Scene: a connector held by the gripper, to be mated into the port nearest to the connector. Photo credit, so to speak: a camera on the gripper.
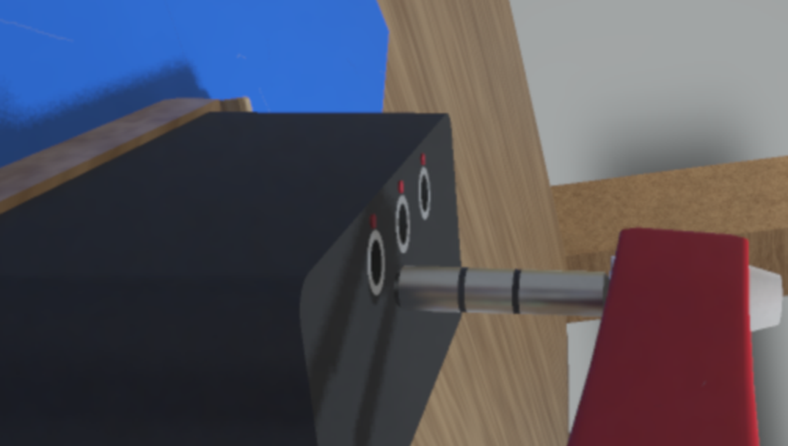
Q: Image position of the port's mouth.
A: [376, 262]
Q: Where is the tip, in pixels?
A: [397, 287]
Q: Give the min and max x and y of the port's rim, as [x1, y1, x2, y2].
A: [369, 239, 381, 285]
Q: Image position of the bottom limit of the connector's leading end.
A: [397, 303]
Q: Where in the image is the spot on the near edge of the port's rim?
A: [369, 262]
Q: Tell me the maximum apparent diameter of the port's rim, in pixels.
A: 47
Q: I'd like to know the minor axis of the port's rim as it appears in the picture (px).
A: 12
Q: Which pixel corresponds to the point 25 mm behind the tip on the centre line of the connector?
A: [575, 293]
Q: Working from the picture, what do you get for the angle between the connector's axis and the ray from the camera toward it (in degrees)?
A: 76
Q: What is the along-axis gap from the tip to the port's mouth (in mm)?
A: 3.3
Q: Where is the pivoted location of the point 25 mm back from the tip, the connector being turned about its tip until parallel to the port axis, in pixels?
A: [575, 287]
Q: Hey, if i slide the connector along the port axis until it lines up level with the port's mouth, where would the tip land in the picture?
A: [373, 287]
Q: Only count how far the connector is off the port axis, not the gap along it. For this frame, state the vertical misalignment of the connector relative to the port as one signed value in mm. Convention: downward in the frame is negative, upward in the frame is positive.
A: -3.6 mm
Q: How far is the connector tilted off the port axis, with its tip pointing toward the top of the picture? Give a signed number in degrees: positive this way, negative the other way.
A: 2
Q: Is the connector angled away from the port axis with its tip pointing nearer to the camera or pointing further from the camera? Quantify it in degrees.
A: 1° further
